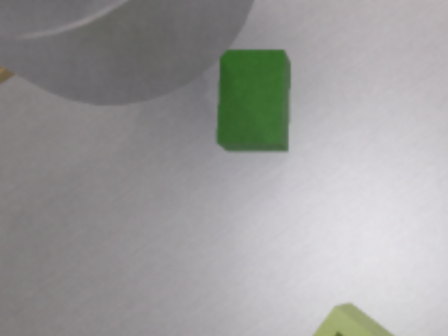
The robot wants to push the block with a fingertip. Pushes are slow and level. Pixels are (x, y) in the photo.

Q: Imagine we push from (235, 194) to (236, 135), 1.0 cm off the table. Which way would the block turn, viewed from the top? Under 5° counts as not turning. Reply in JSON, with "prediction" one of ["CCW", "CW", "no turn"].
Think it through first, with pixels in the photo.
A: In the photo, it goes mostly up.
The center of mass is at (255, 101).
The push's line passes left of the center of mass.
Pushing up, left of the center of mass, turns it clockwise.
Answer: {"prediction": "CW"}
